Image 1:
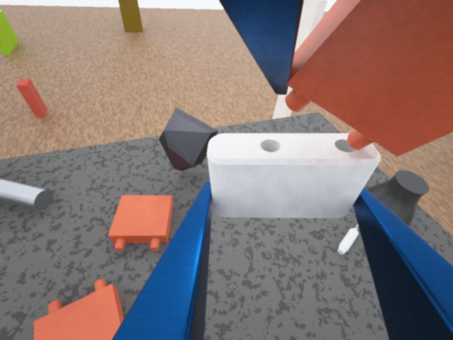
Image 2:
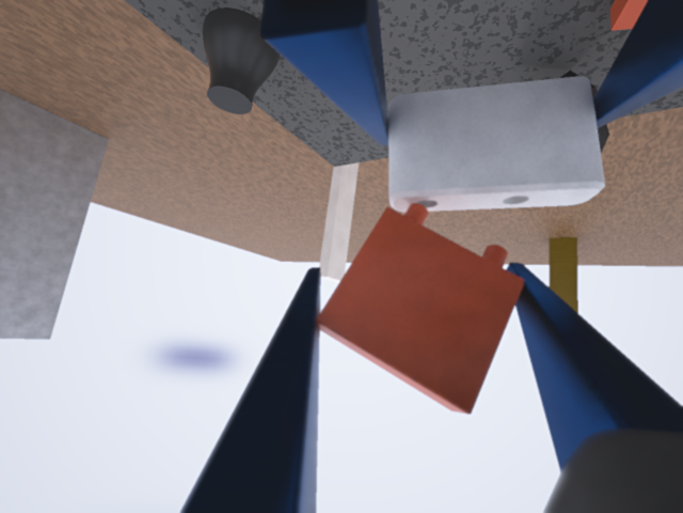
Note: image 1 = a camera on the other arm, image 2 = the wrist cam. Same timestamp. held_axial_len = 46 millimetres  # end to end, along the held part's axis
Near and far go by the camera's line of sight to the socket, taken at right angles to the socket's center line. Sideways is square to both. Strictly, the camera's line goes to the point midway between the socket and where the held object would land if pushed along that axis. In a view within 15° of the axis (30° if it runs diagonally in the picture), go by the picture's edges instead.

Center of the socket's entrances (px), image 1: [307, 145]
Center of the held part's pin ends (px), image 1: [323, 124]
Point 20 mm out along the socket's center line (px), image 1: [323, 91]
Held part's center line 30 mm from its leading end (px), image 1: [427, 47]
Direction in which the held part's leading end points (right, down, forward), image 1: [-0.44, 0.42, 0.79]
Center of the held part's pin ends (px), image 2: [458, 229]
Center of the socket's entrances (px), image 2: [469, 202]
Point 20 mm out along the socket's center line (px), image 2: [473, 267]
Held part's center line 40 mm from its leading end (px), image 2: [397, 345]
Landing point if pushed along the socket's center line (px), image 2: [456, 204]
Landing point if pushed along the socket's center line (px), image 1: [317, 143]
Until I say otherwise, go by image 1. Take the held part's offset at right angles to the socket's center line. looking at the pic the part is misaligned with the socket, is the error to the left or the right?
to the right
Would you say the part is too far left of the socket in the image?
No
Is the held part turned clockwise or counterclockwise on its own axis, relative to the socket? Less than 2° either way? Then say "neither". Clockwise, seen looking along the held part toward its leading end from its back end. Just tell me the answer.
Clockwise
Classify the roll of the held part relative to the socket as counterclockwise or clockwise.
Clockwise
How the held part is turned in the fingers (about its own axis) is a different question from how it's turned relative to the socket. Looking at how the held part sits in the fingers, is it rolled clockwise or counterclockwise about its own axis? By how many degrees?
Clockwise, 4°
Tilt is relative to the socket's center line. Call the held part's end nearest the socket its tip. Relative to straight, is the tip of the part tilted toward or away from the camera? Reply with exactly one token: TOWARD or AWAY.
AWAY
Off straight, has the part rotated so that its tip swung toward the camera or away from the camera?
Away from the camera
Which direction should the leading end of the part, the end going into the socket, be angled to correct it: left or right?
right
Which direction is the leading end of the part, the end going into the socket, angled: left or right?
left
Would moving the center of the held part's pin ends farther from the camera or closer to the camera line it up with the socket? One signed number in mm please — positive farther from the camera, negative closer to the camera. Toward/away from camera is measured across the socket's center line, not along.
-2
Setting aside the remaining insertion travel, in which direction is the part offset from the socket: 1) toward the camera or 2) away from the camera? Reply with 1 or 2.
2
